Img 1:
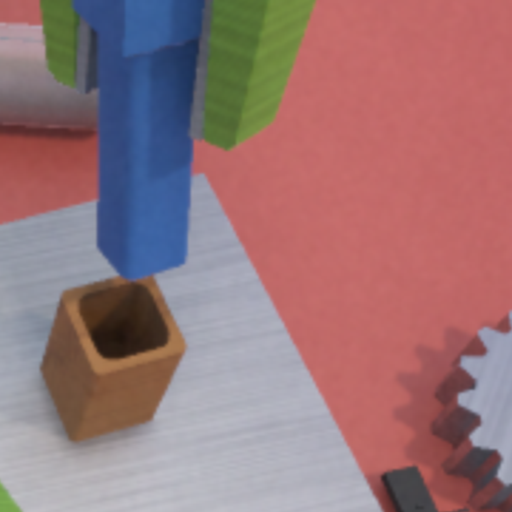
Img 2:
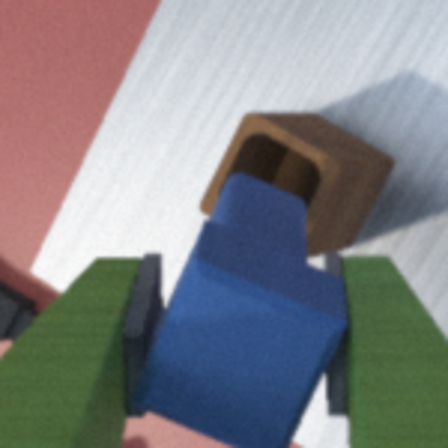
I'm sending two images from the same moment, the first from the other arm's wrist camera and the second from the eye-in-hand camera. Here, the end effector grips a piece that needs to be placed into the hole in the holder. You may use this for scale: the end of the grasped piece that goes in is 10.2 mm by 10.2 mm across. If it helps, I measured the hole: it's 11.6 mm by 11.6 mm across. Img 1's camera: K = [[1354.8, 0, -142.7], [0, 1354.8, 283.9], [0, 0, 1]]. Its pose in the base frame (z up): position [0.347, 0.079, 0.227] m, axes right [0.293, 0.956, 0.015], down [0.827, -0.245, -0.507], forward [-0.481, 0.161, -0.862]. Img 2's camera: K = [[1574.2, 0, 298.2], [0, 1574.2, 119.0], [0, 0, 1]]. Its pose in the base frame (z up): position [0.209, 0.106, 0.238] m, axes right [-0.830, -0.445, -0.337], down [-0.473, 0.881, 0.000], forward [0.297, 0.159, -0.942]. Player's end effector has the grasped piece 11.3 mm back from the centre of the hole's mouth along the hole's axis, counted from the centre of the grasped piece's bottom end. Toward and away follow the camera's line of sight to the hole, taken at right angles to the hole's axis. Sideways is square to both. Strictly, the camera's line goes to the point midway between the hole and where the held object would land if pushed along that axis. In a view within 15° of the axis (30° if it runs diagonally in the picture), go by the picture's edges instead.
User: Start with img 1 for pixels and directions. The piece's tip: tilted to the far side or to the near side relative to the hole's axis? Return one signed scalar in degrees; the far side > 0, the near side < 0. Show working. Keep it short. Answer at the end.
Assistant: Tip at (141, 254)
30 mm back along its center line: (147, 70)
If it were straight, that would be at (189, 126)
The difference has a component of 51.9 px to the far side
At about 6.2 px/mm, that's 51.9 / 6.2 = 8.4 mm
Its rear end leans asin(8.4 / 30) = 16° that way, so its tip points to the near side
Answer: -16
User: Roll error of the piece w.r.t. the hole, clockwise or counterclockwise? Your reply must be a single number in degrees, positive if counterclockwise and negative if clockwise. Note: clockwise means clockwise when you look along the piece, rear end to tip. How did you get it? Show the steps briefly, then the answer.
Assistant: Across its tip, its midline runs from (111, 263) to (170, 246)
Matched to the hole, that would run from (110, 263) to (171, 246)
So it's rolled about 2° counterclockwise
Answer: 2
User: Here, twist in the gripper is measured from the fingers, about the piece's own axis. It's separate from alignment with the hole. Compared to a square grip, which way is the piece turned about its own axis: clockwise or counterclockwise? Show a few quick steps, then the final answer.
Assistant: Across its tip, its midline runs from (111, 263) to (170, 246)
Square in the fingers, that would run from (120, 270) to (161, 239)
So it's rolled about 24° clockwise
Answer: Clockwise
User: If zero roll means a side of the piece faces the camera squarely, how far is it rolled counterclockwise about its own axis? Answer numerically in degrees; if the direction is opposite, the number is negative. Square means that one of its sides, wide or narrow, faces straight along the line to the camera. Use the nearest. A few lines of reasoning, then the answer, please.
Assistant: Across its tip, its midline runs from (111, 263) to (170, 246)
Square to the camera, that would run from (107, 253) to (175, 255)
So it's rolled about 29° counterclockwise
Answer: 29
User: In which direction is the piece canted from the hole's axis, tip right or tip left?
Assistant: Right
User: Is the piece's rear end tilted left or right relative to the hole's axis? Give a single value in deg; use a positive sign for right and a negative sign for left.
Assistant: -14
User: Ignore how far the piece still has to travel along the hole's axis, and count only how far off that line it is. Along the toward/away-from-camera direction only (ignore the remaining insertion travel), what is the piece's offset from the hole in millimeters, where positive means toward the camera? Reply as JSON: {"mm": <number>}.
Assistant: {"mm": -4.4}
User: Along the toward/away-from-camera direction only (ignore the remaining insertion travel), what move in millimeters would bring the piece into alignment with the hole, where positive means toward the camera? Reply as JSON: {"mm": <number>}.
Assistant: {"mm": 4.4}
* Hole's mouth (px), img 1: (123, 320)
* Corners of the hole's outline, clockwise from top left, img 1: (72, 297), (144, 278), (175, 344), (101, 364)
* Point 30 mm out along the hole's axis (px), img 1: (166, 207)
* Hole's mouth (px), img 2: (268, 187)
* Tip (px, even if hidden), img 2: (254, 223)
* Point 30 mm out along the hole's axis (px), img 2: (170, 198)
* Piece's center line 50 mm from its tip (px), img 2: (238, 356)
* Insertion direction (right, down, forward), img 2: [0.34, 0.00, 0.94]
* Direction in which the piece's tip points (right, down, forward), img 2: [0.00, -0.17, 0.99]
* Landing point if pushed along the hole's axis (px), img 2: (287, 217)
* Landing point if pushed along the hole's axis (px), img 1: (126, 294)
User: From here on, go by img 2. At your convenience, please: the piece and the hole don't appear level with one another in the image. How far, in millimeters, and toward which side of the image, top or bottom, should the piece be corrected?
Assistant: Toward the top, 4.1 mm
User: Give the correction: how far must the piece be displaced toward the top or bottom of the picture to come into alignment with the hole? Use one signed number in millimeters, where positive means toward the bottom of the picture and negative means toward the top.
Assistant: -4.1 mm
